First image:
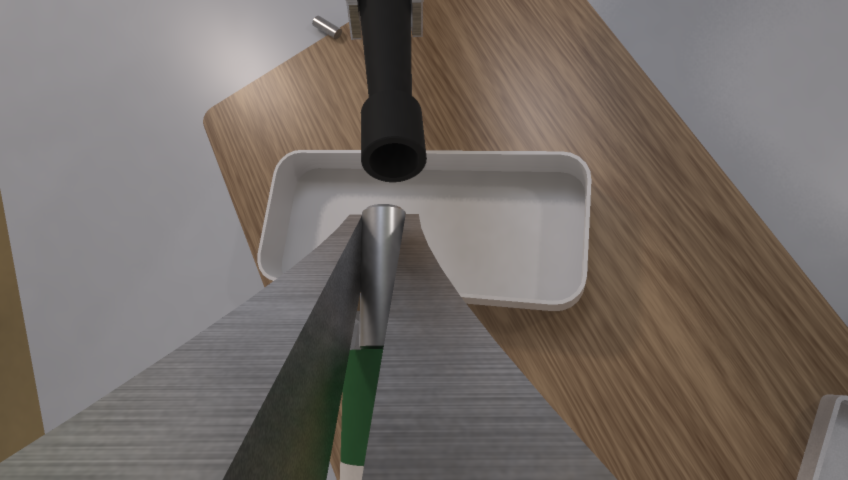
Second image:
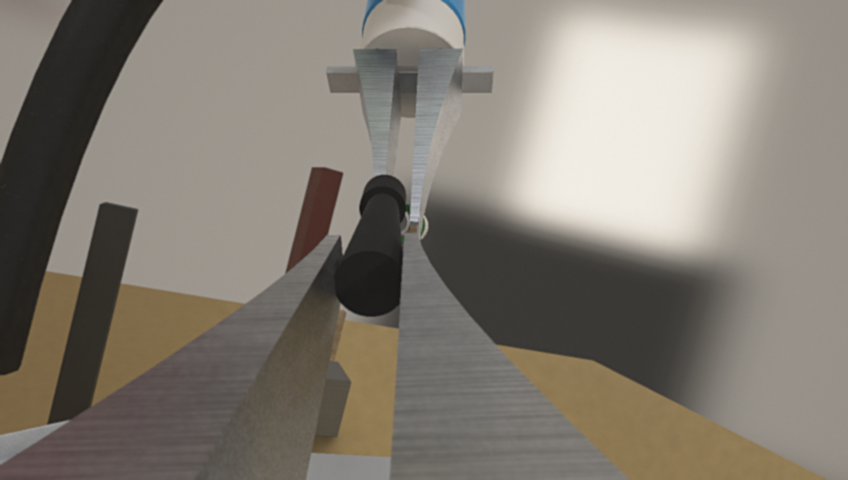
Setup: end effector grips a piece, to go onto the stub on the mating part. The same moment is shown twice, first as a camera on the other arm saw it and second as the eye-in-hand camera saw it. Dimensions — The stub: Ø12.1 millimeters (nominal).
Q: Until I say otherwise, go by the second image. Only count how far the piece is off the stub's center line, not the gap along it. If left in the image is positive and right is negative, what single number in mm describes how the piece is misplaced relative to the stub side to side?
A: +3.2 mm
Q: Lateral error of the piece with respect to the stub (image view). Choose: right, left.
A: Left
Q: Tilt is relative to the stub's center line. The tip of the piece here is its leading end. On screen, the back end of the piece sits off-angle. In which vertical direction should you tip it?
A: Up
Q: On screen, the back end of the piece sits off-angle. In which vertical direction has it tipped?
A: Down
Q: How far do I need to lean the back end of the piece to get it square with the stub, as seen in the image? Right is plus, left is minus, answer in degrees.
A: -4°
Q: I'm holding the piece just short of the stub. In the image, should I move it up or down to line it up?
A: down
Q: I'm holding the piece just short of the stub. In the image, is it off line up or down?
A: up
